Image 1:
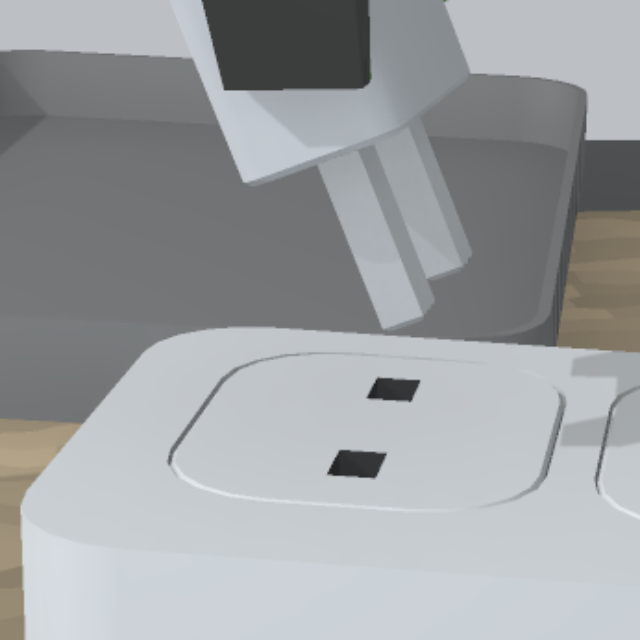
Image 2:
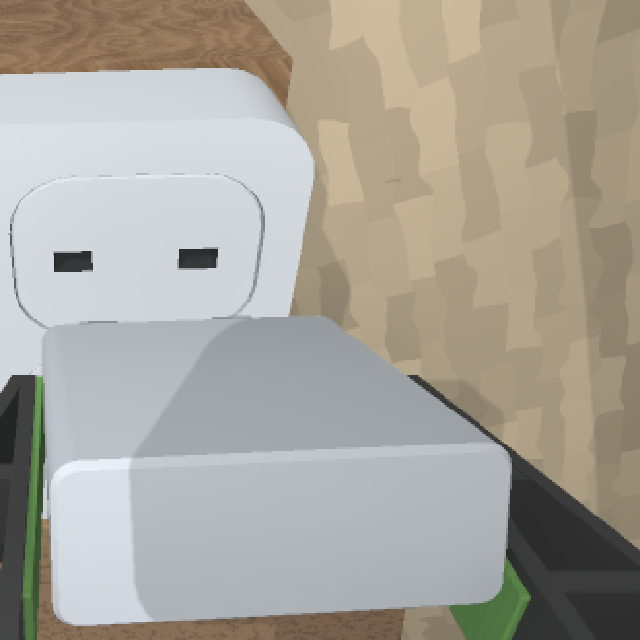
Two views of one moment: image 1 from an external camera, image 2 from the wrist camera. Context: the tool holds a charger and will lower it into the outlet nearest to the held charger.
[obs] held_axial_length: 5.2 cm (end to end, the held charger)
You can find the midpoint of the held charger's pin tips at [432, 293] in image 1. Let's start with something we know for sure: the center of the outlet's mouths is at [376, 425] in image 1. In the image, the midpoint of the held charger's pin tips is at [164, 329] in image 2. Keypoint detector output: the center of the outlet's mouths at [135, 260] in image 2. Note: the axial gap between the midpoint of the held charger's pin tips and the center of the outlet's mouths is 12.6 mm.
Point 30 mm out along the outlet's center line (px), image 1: [381, 121]
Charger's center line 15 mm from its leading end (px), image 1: [375, 148]
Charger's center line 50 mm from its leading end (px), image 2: [277, 524]
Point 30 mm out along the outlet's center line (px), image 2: [154, 394]
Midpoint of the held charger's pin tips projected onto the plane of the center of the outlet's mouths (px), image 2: [155, 280]
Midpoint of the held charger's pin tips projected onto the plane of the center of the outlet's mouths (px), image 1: [429, 416]
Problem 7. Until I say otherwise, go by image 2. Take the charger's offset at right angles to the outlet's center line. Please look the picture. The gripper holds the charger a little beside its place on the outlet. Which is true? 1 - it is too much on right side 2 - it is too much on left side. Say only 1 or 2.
1
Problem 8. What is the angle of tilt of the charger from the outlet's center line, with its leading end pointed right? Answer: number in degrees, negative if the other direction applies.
-8
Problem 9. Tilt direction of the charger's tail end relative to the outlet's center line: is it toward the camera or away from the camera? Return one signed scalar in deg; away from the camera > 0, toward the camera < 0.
-23
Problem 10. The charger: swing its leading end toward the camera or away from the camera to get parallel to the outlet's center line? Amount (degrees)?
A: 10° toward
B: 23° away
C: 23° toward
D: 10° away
C
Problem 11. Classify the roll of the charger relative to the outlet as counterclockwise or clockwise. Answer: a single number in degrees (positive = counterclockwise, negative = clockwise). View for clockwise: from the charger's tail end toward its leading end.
-1
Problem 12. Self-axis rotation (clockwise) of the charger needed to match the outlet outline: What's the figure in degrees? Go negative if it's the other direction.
-1
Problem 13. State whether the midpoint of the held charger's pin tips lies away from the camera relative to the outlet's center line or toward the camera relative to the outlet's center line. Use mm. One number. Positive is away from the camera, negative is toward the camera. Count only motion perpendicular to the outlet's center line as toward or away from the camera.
5.1
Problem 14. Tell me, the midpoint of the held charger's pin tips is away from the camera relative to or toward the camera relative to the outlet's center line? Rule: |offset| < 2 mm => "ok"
Away
